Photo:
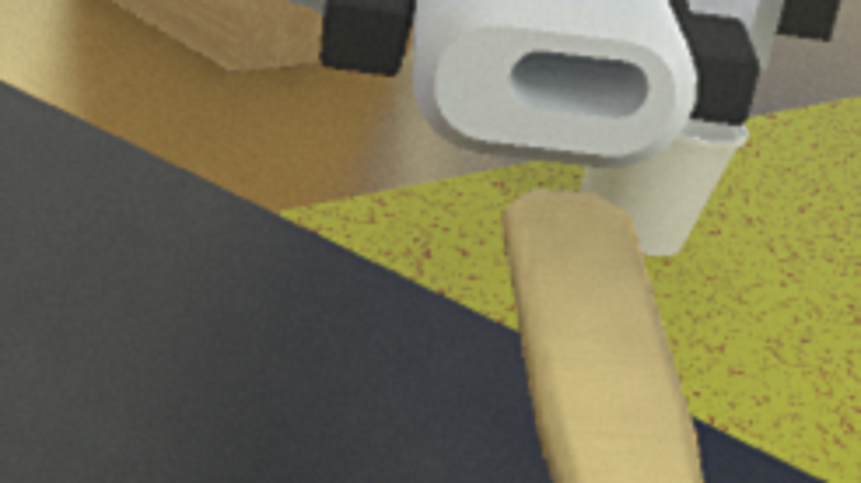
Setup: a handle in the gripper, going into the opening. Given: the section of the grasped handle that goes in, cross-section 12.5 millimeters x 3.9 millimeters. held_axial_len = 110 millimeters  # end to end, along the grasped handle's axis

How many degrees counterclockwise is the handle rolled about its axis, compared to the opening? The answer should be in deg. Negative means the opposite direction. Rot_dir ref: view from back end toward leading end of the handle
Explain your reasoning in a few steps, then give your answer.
Across its leading end, its midline runs from (523, 198) to (600, 204)
Matched to the opening, that would run from (523, 198) to (599, 204)
So it's rolled about 1° counterclockwise
Answer: 1
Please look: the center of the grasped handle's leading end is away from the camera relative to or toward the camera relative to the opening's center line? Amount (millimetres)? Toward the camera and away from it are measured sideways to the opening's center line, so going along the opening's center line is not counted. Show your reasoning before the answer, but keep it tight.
Leading end at (561, 201), opening at (579, 84)
Gap along the axis ≈ 21.7 mm
Pushed straight in, it lands at (548, 124)
Its miss has a component of 31.6 px away from the camera
Scale that way ≈ 9.03 px/mm
Offset = 31.6 / 9.03 = 3.5 mm
Answer: Away, 3.5 mm
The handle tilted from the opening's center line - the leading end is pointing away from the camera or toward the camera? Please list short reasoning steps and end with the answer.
If it were straight, the handle would be seen about 23° from end-on
It's seen about 31° from end-on
Its back end leans 31 - 23 = 8° away from the camera, so its leading end points toward the camera
Answer: Toward
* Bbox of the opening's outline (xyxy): [509, 51, 648, 117]
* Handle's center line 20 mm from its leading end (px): (589, 319)
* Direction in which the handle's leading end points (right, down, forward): [-0.04, -0.65, 0.76]
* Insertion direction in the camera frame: [0.03, -0.53, 0.85]
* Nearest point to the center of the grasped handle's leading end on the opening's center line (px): (595, 158)
